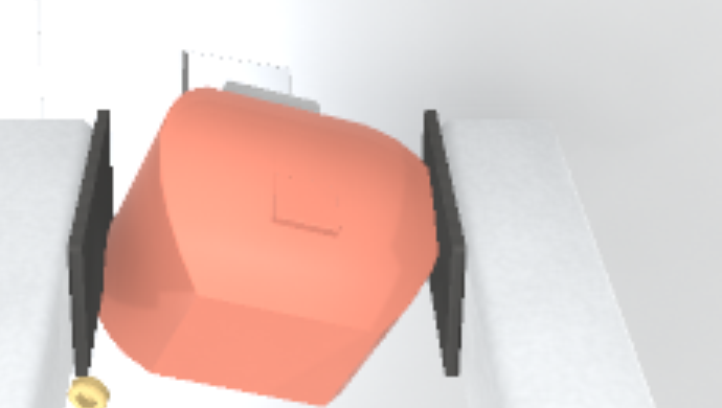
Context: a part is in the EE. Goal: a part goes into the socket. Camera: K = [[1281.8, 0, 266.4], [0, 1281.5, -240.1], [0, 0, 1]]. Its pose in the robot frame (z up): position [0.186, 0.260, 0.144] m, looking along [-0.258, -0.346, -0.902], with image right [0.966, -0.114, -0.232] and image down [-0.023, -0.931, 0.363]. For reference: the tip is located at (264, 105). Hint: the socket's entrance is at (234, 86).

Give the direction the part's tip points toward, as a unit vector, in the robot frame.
[-0.20, 0.27, -0.94]
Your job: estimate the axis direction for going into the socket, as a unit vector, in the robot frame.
[0.00, 0.00, -1.00]
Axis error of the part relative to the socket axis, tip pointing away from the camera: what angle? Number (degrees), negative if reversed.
-10
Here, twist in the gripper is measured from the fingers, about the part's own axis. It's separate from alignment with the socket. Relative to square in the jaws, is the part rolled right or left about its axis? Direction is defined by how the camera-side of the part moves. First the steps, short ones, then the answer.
Across its tip, its midline runs from (220, 94) to (308, 115)
Square in the fingers, that would run from (217, 105) to (311, 105)
So it's rolled about 20° right
Answer: right
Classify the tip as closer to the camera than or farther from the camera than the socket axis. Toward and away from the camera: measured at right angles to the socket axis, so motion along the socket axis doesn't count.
closer
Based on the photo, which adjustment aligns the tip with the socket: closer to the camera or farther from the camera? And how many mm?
farther, 1.8 mm
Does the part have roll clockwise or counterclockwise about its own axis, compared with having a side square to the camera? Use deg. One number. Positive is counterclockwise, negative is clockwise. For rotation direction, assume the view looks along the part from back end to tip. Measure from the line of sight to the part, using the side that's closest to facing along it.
-20
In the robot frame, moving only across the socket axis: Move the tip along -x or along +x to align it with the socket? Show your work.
Move right ≈ -4.0 mm, along [0.90, -0.43, 0.00]
Move farther from the camera ≈ 1.8 mm, along [-0.43, -0.90, 0.00]
x: -4.0 × 0.9 + 1.8 × -0.43 = -4.4 mm
Answer: -x
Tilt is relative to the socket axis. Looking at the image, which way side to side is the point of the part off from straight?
Left
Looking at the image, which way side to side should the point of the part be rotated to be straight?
Right
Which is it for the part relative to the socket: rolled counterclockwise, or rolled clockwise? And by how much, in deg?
clockwise, 20°
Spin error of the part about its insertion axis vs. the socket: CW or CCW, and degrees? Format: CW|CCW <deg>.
CW 20
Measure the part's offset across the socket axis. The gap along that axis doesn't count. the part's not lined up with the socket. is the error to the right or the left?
to the right
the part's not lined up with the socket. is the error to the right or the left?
to the right
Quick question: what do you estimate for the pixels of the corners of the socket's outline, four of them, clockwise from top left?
(182, 51), (289, 69), (287, 120), (182, 101)
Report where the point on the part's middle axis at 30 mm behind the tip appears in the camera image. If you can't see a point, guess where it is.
(263, 353)
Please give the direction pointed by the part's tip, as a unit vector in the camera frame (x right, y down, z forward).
[0.00, -0.59, 0.81]
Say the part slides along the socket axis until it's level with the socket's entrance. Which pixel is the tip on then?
(270, 88)
